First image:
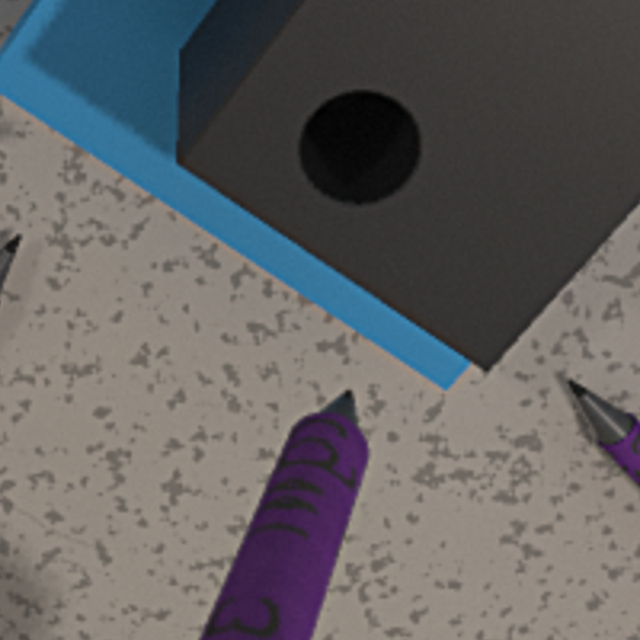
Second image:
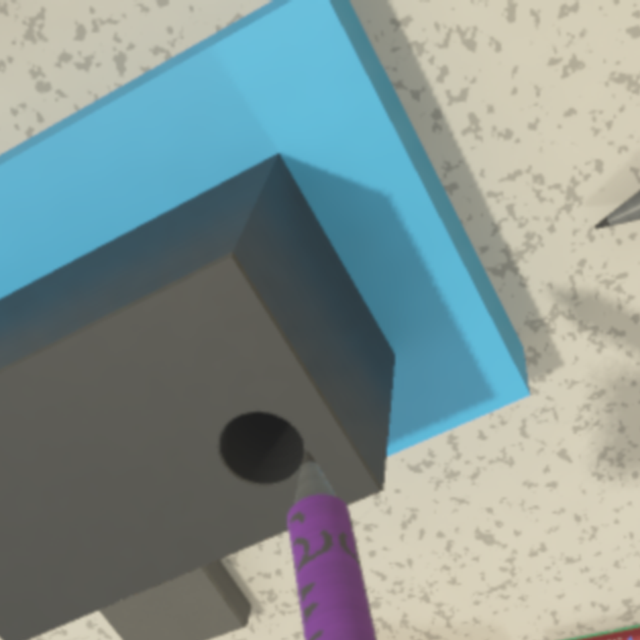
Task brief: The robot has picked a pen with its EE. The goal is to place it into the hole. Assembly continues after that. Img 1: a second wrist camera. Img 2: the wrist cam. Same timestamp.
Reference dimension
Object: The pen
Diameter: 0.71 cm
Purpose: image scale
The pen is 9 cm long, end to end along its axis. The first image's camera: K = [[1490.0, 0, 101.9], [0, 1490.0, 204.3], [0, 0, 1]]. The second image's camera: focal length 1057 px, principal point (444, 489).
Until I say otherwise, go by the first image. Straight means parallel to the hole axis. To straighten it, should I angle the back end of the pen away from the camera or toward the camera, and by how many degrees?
Away from the camera, 6 degrees
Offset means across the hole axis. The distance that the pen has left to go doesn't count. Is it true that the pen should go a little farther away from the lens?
No
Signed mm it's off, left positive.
6.8 mm
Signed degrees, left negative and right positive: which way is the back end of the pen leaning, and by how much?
-14°
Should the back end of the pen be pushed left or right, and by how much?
Right, 14°
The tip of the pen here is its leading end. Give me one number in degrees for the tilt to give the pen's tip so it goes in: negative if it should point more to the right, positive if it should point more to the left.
+14°
